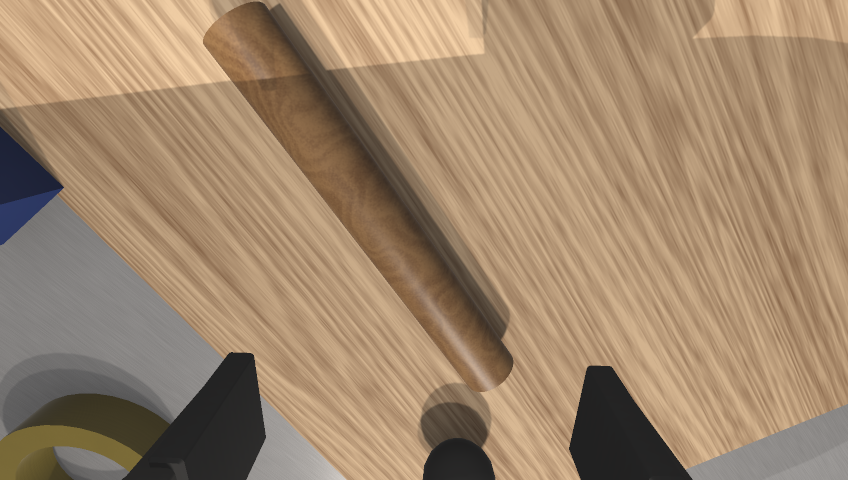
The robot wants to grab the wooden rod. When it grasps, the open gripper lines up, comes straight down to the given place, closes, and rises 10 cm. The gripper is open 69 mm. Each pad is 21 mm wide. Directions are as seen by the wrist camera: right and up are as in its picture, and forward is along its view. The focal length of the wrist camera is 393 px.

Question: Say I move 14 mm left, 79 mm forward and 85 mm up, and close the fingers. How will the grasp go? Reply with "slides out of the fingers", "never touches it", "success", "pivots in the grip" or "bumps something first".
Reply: bumps something first
